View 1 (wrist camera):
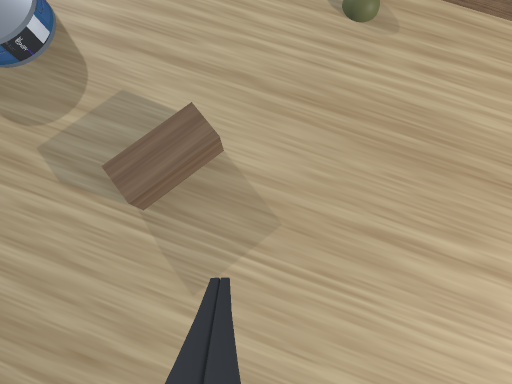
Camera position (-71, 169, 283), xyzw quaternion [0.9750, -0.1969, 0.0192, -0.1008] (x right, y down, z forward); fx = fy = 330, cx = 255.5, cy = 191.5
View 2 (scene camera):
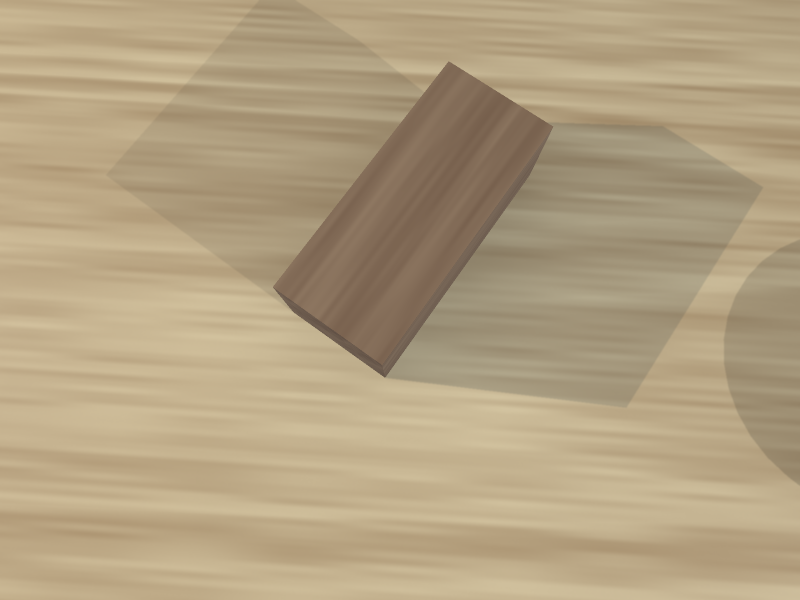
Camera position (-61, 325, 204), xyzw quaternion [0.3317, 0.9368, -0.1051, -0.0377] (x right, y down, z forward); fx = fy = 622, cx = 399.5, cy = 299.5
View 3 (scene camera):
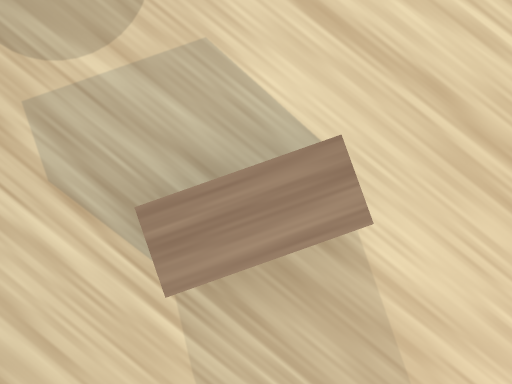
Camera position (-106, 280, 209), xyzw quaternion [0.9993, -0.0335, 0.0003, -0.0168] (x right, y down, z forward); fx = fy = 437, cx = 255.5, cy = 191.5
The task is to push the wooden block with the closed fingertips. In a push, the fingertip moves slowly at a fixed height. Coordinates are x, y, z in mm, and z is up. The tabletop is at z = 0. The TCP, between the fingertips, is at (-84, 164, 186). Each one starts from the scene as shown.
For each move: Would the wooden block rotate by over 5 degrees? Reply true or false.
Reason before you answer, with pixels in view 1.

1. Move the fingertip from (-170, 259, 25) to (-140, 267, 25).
Center of mass: (166, 157)
Path: (97, 203) to (129, 180)
The line of the push goes through the center of mass.
That leaves almost no lever to turn it.
Answer: false

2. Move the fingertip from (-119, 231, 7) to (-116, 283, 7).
Center of mass: (166, 157)
Path: (175, 214) to (158, 158)
Looking along the push, its line passes 9 mm left of the center of mass.
Pushing on the left turns it clockwise.
Answer: true

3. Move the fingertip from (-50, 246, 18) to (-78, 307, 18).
Center of mass: (166, 157)
Path: (243, 164) to (187, 113)
Looking along the push, its line passes 40 mm right of the center of mass.
Pushing on the right turns it counterclockwise.
Answer: true

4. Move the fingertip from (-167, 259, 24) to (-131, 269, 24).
Center of mass: (166, 157)
Path: (101, 202) to (140, 174)
Looking along the push, its line passes 1 mm right of the center of mass.
That leaves almost no lever to turn it.
Answer: false

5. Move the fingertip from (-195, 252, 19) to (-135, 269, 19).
Center of mass: (166, 157)
Path: (73, 225) to (138, 178)
The line of the push goes through the center of mass.
That leaves almost no lever to turn it.
Answer: false
